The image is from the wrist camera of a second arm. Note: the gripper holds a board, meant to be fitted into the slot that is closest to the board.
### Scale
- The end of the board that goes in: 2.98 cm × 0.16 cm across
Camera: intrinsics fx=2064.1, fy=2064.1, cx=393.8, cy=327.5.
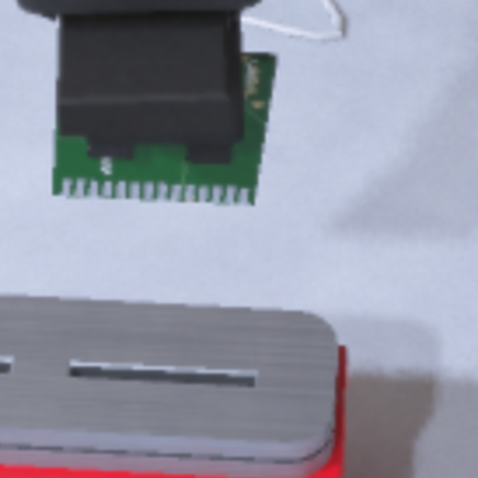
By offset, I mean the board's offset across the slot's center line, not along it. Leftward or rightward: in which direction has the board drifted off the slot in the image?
Rightward
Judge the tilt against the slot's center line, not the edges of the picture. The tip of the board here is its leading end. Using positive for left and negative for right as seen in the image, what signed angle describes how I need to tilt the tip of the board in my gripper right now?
-7°
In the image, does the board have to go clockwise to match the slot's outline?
Yes.
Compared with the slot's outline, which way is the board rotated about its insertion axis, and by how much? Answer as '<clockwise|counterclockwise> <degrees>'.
counterclockwise 7
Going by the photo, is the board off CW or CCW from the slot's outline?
It's off 7° CCW.
